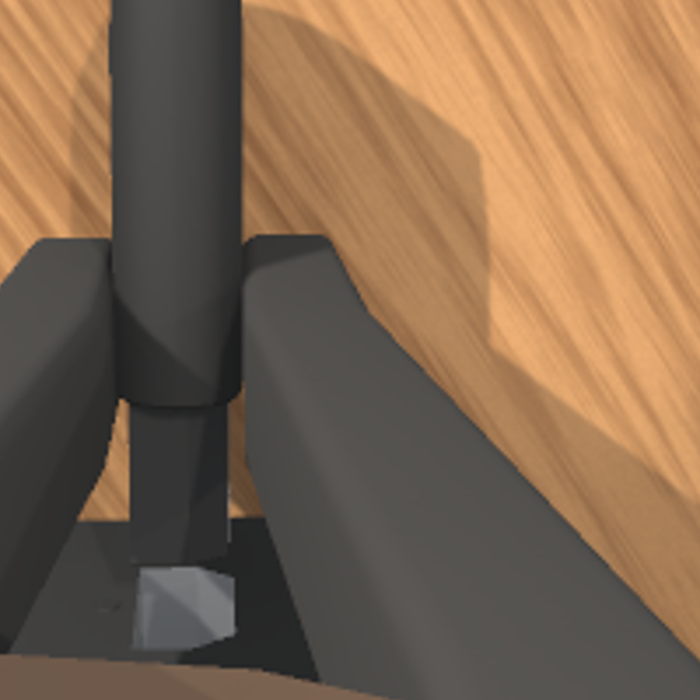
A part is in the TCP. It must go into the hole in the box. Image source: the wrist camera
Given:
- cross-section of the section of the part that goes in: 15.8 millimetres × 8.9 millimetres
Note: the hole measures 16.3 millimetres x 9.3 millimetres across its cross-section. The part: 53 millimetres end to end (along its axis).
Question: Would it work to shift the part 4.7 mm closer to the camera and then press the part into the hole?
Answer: Not yet. Swing the part's back end 4° closer to the camera, pivoting on its leading end. Then make that move, and push it straight in.
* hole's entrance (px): (185, 605)
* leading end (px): (182, 535)
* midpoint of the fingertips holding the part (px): (183, 312)
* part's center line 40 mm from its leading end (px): (179, 117)
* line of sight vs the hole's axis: 62°
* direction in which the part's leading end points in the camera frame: [0.00, 0.97, 0.25]
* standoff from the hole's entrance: 5.1 mm
